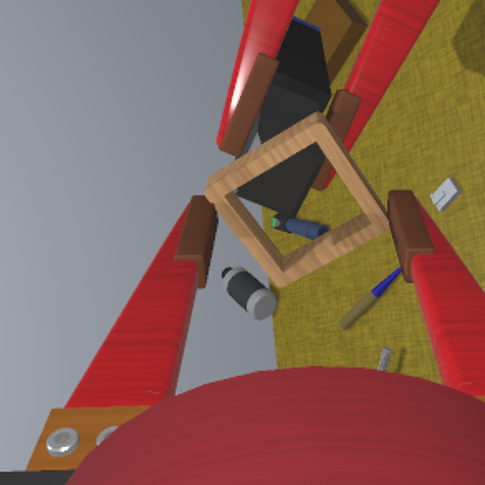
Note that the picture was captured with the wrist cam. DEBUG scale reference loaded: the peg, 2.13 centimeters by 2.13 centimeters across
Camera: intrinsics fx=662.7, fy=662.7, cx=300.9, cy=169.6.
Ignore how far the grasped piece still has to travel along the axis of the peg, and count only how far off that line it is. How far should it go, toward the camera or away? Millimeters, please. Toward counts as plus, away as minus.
+4.4 mm
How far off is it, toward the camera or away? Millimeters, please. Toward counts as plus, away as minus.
-4.4 mm
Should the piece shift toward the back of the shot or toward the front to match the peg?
Toward the front
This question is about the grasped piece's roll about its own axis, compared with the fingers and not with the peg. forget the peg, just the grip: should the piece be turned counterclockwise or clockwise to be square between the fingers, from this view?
clockwise
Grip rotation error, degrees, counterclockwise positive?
+31°
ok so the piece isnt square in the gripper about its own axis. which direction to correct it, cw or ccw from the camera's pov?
cw
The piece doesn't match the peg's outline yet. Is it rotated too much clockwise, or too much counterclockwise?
It's rotated too much clockwise.
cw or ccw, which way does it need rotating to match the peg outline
ccw
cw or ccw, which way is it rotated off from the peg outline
cw
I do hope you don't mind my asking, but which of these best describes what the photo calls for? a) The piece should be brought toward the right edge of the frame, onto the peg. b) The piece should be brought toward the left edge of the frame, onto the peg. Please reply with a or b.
b
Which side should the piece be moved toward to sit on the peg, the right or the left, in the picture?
left
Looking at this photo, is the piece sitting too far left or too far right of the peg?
It's sitting too far right.
